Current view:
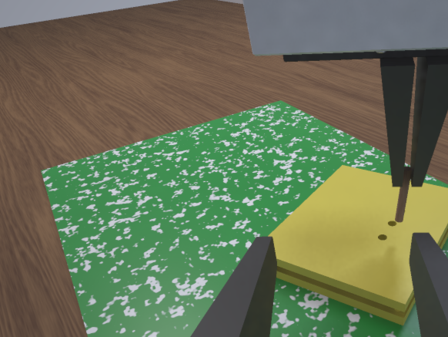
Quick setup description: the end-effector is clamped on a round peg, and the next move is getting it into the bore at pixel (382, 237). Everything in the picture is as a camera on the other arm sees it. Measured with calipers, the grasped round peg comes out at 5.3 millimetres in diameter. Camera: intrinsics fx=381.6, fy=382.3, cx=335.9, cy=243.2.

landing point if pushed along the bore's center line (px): x=397, y=239
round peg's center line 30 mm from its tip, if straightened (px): x=401, y=179

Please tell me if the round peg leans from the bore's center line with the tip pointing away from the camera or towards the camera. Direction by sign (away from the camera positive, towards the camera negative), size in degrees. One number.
-1
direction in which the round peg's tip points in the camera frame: [-0.03, 0.77, 0.64]
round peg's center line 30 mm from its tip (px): x=405, y=178
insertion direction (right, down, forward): [0.05, 0.77, 0.64]
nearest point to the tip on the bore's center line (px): x=383, y=217
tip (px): x=398, y=220
